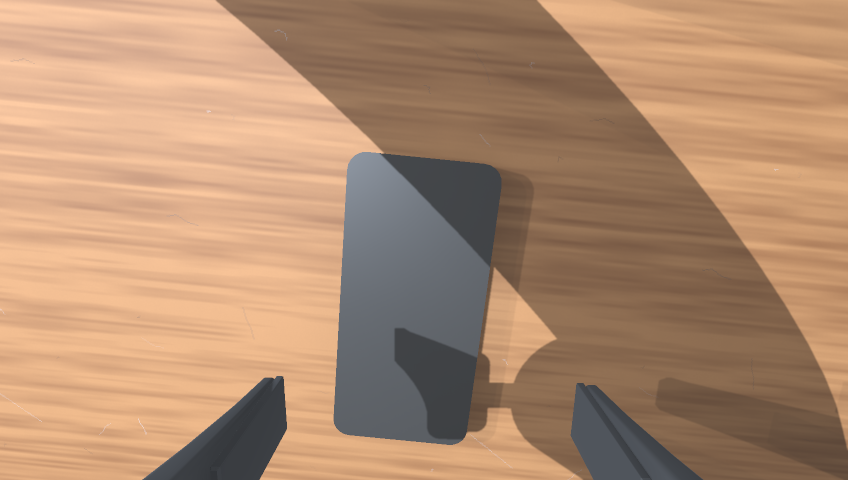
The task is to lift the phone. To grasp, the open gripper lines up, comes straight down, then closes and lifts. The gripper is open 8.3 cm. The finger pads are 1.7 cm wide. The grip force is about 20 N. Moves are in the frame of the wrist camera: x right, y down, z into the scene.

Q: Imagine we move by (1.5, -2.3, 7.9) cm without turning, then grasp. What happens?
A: A finger hits the phone on the way in.

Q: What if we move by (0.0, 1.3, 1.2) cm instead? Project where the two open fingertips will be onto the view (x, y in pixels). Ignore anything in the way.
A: (300, 425) and (556, 431)

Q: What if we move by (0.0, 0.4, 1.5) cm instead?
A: (303, 393) and (553, 399)
